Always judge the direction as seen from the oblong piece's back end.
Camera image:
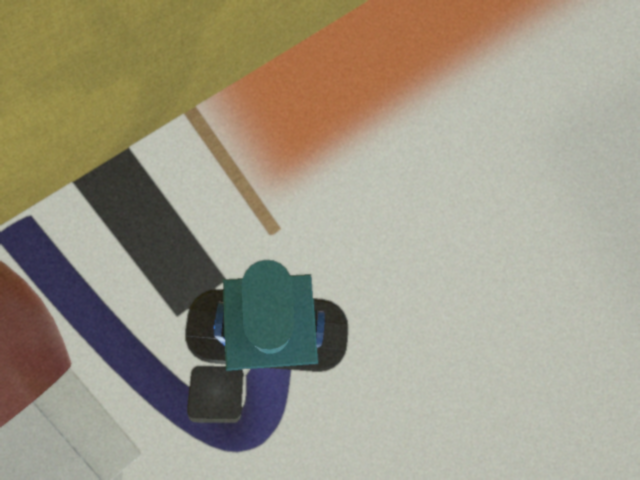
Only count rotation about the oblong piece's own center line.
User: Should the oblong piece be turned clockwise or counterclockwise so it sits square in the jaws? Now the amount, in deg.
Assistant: counterclockwise, 9°
